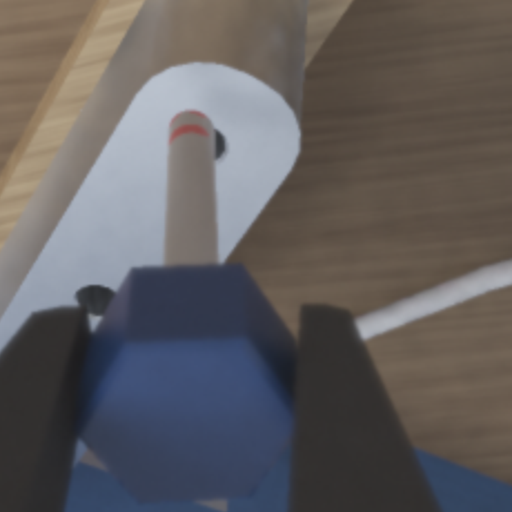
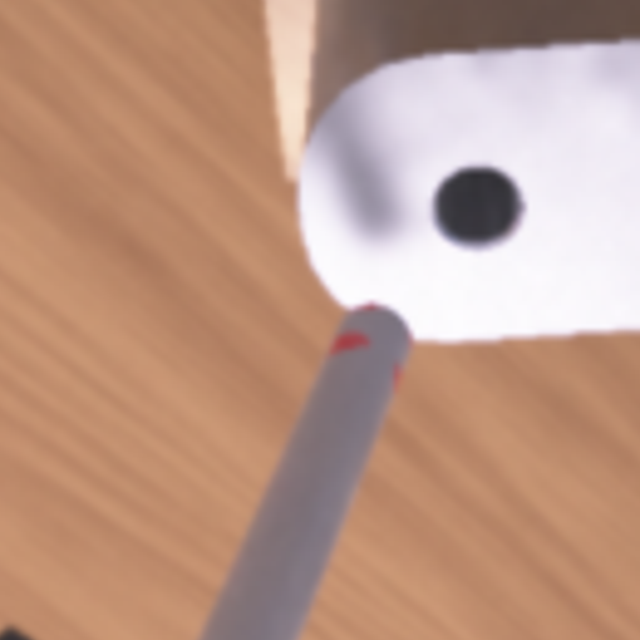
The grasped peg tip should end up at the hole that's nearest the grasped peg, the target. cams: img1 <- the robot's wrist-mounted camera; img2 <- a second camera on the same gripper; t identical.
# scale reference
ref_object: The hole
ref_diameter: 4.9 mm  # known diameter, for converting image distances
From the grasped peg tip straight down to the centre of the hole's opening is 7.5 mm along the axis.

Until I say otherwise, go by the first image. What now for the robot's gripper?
Swing the grasped peg's rear end 4 degrees left and 11 degrees farther from the camera, pivoting on its tip. Shift the grasped peg 1.3 mm right and 7.0 mm farther from the camera. Then push it straight in.
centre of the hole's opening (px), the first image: (201, 146)
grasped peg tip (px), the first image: (191, 130)
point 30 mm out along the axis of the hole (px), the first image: (169, 346)
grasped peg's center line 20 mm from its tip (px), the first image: (191, 230)
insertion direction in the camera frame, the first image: [-0.01, -0.65, 0.76]
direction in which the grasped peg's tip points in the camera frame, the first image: [-0.13, -0.50, 0.86]
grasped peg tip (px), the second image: (376, 335)
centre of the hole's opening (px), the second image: (477, 209)
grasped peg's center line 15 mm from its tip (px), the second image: (313, 486)
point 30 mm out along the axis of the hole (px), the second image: (495, 507)
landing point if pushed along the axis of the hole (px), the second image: (377, 270)
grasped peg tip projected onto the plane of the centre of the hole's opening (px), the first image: (198, 88)

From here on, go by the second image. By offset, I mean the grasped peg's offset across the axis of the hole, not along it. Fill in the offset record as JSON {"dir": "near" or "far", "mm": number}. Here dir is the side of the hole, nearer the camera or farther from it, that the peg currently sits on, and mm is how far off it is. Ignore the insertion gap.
{"dir": "far", "mm": 3.9}

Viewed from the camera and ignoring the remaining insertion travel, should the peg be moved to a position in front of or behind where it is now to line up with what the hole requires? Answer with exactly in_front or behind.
in_front
